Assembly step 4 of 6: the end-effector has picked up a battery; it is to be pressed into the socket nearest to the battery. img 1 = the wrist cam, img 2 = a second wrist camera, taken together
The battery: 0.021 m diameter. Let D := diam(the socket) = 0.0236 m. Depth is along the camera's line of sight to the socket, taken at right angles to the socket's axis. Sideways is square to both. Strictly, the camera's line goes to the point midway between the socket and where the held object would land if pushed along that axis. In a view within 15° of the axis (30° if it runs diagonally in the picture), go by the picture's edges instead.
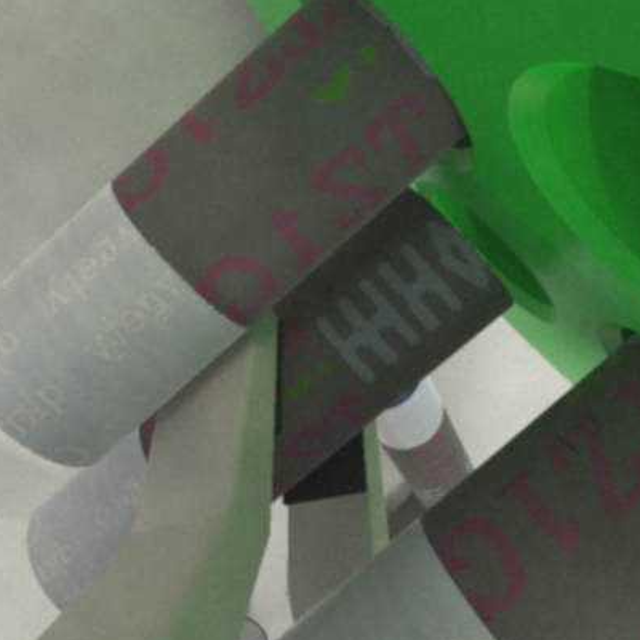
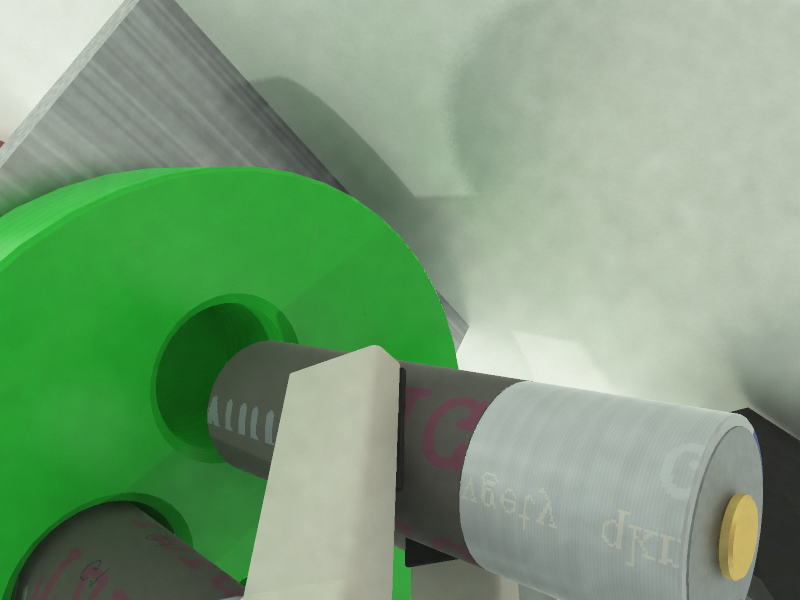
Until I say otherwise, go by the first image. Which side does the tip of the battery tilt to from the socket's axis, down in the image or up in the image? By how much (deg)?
down, 1°
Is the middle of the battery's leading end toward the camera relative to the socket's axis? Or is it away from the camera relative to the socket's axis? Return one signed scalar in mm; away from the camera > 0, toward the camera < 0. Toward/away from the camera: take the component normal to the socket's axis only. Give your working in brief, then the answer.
The first image: tip at (458, 242), socket at (483, 251)
The second image: tip at (265, 405), socket at (232, 378)
Let g be the gap along the axis, d the offset away from the first image's camera, and s the offset downward in the first image
s ≈ -3.0 mm
In the first image it looks 1.5 mm out along the axis: 0.98 g + 0.19 d = 1.5
In the second image it looks 2.2 mm across the axis (down is positive): -0.75 d + 0.66 s = 2.2
Solving: g = 2.6 mm, d = -5.6 mm
=> -5.6
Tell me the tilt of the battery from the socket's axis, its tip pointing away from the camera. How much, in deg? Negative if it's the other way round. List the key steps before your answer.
If it were straight, the battery would be seen about 80° from end-on
It's seen about 84° from end-on
Its rear end leans 84 - 80 = 4° away from the camera, so its tip points toward the camera
=> -4
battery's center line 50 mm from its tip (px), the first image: (183, 476)
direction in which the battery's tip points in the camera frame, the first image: [0.74, -0.66, -0.13]
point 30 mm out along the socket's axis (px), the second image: (362, 426)
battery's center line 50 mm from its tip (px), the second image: (533, 479)
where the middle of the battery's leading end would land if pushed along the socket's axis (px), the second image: (255, 401)
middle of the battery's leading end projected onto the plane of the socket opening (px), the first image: (473, 229)
